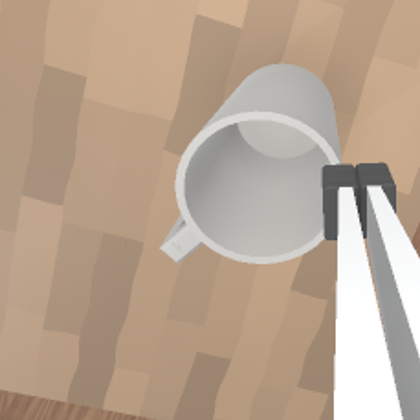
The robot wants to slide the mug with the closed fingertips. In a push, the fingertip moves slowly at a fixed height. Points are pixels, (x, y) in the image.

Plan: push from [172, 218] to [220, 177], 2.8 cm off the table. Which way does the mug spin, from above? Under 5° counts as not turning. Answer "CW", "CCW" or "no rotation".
no rotation
